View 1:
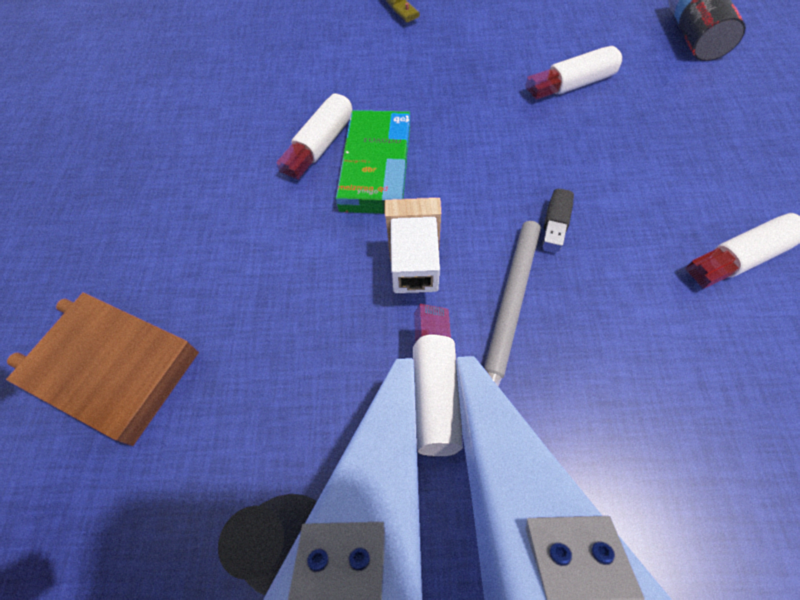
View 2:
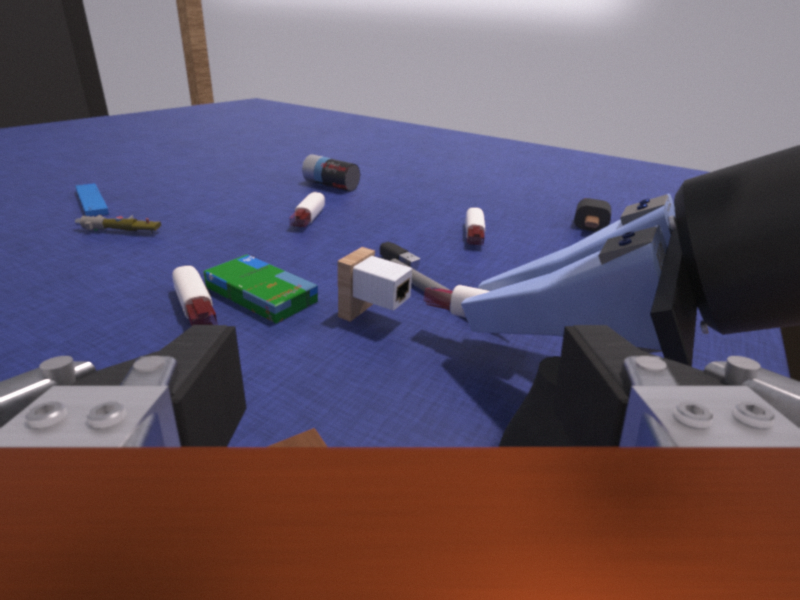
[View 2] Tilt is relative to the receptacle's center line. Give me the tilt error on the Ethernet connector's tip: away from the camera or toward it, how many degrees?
Away from the camera, 3°
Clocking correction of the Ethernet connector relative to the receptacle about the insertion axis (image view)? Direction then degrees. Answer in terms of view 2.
CCW 21 deg
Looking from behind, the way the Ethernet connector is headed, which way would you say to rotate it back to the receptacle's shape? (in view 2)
Counterclockwise.
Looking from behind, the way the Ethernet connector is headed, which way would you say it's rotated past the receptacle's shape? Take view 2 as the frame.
Clockwise.
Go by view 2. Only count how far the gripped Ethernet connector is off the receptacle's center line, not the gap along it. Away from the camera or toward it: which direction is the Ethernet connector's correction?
Toward the camera.
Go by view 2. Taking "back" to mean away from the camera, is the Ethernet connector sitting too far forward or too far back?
too far back
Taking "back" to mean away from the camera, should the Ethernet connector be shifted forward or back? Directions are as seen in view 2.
forward
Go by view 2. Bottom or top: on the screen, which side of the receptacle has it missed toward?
top
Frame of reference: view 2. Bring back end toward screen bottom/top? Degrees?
Toward screen bottom, 5°
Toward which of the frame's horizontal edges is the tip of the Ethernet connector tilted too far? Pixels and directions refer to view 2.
Toward the bottom edge
